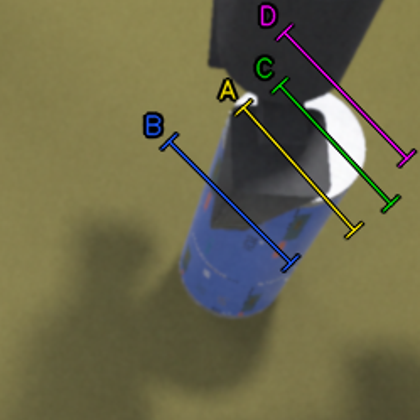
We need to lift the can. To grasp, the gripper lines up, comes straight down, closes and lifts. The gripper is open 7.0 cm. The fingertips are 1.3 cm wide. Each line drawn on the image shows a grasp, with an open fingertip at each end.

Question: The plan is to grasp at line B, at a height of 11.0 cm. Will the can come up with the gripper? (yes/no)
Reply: no
